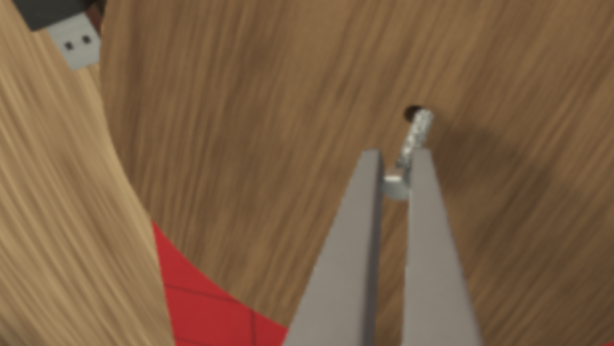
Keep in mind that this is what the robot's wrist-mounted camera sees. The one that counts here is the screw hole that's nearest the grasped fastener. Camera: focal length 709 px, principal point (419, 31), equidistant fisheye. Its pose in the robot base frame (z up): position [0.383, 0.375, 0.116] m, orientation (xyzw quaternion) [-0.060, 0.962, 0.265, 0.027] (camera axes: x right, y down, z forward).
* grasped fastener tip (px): (424, 115)
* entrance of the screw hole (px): (415, 114)
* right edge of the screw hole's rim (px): (427, 116)
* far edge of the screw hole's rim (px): (414, 124)
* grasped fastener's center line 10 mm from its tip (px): (410, 152)
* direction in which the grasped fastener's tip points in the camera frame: [0.24, -0.50, 0.83]
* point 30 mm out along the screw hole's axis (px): (397, 239)
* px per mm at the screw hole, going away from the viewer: 4.5
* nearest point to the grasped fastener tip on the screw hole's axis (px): (414, 123)
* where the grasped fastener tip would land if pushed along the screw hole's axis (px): (425, 107)
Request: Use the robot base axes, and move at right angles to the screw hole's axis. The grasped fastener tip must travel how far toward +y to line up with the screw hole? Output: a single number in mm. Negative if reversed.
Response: 1.9
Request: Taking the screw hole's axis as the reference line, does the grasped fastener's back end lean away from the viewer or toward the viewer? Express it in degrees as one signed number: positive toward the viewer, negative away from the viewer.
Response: -1
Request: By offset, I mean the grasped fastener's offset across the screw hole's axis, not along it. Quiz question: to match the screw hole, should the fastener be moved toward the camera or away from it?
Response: Away from it
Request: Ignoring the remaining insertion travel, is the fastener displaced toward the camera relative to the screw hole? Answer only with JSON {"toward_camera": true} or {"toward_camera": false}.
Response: {"toward_camera": true}
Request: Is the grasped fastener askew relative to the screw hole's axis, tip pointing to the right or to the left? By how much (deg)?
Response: right, 9°
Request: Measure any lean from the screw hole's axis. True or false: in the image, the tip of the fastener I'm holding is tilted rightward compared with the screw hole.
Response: True
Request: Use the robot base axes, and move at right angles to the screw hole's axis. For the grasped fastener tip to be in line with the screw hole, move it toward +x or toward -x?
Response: +x
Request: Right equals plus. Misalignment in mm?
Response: 1.6 mm
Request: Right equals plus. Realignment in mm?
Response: -1.6 mm
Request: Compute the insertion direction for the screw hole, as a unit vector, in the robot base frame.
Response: [0.00, 0.00, -1.00]
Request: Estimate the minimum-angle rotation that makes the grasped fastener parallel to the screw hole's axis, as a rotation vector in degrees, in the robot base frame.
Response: [1, -9, 0]
